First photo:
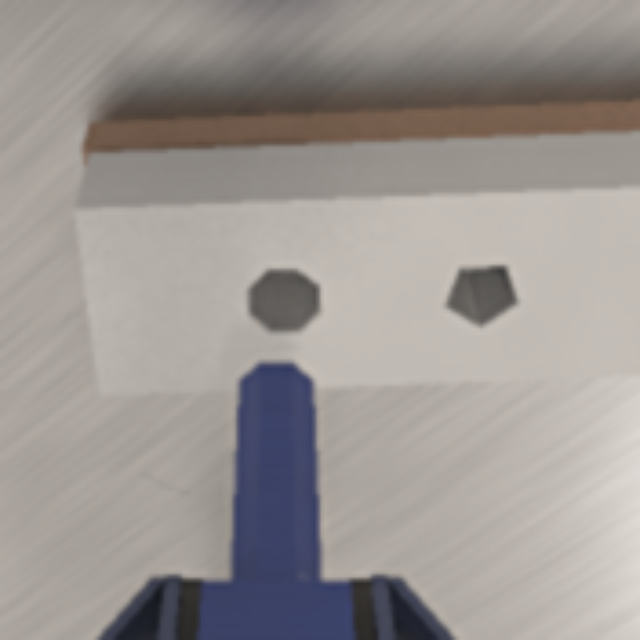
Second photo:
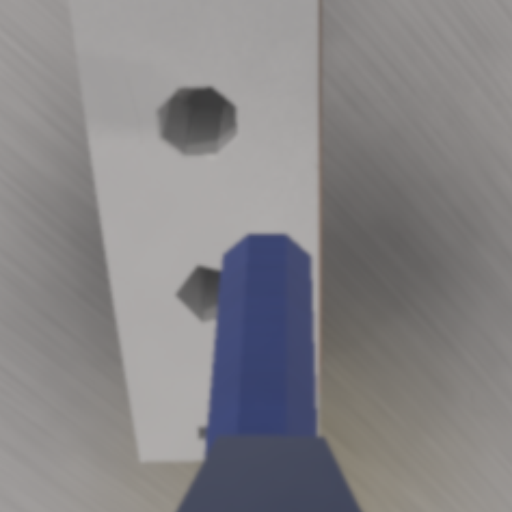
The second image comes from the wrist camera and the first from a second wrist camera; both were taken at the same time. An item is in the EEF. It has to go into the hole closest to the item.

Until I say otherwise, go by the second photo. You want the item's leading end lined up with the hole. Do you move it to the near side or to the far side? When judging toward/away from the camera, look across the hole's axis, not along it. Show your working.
The second photo: tip at x=266, y=268, hole at x=198, y=122
The first photo: tip at x=276, y=391, hole at x=284, y=301
Let g be the gap along the axis, d the offset away from the second photo's camera, and s the offset to the right in the second photo
s ≈ 10.3 mm
In the second photo it looks 14.6 mm out along the axis: 0.42 g + 0.9 d - 0.08 s = 14.6
In the first photo it looks -1.1 mm across the axis (right is positive): 0.99 d + 0.11 s = -1.1
Solving: g = 41.6 mm, d = -2.3 mm
Answer: Far side
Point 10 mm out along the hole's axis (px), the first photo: x=284, y=335
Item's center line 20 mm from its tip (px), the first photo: x=276, y=486
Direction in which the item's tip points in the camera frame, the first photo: [0.00, -0.56, 0.83]
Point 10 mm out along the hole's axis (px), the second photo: x=192, y=153
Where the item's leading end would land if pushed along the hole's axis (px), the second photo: x=271, y=115
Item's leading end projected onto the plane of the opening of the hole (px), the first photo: x=276, y=241
